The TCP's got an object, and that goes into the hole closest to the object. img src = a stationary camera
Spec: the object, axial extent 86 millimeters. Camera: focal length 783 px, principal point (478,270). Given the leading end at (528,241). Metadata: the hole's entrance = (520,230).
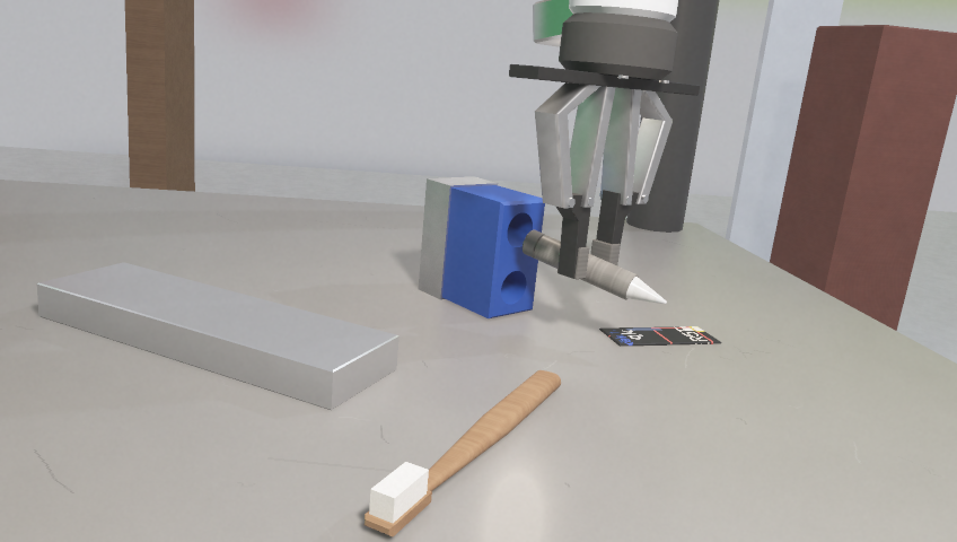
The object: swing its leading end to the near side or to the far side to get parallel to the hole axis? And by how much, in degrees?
21 degrees to the far side
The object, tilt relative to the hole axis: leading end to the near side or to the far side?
near side
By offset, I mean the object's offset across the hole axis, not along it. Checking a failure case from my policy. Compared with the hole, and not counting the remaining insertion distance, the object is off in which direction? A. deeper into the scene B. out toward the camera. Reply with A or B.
A
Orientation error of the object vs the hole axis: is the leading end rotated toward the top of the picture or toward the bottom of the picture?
up
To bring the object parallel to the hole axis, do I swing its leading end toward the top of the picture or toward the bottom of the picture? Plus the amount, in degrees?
5 degrees down
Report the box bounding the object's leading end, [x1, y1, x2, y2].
[522, 230, 533, 251]
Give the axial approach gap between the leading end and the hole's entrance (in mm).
7
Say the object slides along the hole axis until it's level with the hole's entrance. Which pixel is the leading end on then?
(519,238)
